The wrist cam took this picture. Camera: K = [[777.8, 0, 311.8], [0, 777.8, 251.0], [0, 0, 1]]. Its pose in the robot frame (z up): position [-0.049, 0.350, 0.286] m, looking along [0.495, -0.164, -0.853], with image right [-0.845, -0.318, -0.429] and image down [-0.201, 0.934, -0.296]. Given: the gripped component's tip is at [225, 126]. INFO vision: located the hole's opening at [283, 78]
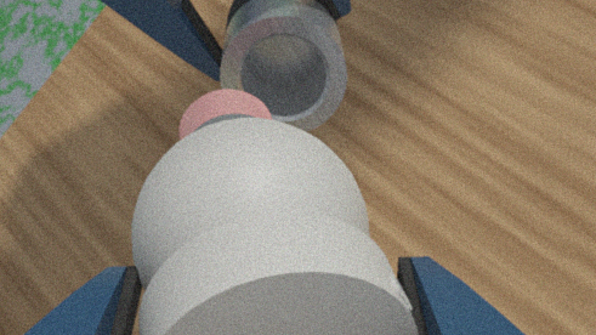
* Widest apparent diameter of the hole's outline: 86 px
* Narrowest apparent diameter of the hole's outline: 80 px
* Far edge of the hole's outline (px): [281, 118]
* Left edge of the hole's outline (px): [240, 76]
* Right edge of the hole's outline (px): [326, 81]
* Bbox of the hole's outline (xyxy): [241, 37, 326, 117]
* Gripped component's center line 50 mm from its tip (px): [263, 283]
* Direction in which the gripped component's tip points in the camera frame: [-0.21, -0.64, 0.74]
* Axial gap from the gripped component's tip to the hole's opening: 29.0 mm
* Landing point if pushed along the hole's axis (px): [231, 72]
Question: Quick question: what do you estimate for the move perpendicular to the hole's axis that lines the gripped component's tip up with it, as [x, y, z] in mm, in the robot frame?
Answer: [-10.3, -3.2, -7.1]
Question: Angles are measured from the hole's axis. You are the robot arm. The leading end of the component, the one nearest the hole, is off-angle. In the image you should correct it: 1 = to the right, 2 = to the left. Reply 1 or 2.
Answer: 1
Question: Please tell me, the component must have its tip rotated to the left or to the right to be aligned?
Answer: To the right.
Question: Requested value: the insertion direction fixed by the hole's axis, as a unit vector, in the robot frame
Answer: [0.56, -0.66, -0.50]
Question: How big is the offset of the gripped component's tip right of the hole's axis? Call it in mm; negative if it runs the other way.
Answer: -12.9
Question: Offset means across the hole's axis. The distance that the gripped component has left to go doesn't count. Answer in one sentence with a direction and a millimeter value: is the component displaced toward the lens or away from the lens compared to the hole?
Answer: It is displaced 0.8 mm toward the lens.
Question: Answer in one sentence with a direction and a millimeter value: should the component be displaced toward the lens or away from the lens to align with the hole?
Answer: It should be displaced 0.8 mm away from the lens.
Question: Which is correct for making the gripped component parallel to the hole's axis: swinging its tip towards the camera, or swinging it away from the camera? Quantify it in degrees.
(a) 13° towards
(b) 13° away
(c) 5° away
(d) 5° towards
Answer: c
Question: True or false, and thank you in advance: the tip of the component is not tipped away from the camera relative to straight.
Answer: True
